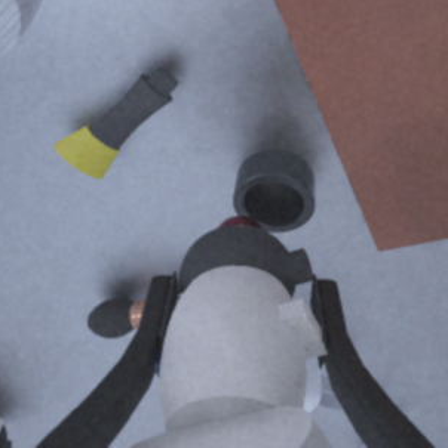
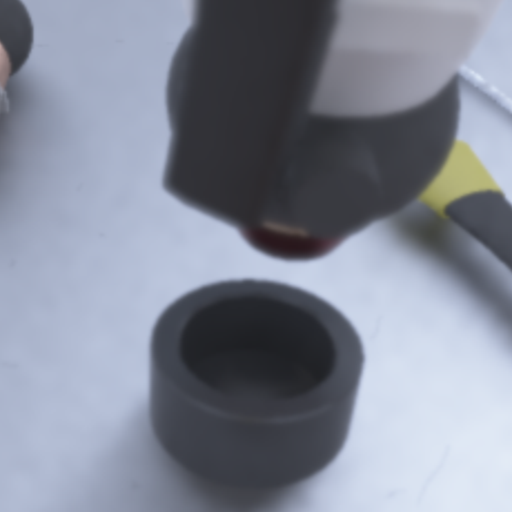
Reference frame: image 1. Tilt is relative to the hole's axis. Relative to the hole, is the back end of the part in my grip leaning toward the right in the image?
Yes
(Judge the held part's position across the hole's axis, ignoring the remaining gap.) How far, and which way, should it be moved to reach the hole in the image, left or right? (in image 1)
9.4 mm right
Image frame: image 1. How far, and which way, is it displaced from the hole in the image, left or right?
9.4 mm left
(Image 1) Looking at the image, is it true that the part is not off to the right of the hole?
Yes
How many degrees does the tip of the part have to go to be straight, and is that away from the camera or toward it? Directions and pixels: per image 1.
4°, toward the camera
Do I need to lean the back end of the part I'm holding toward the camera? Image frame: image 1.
No.
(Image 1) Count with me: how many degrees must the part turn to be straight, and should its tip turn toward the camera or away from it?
4 degrees, toward the camera.
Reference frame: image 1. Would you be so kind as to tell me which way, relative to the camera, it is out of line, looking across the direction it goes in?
Away from the camera
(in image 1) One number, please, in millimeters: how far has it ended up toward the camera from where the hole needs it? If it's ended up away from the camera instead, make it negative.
-1.1 mm
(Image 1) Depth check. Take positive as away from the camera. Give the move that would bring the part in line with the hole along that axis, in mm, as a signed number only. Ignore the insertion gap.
-1.1
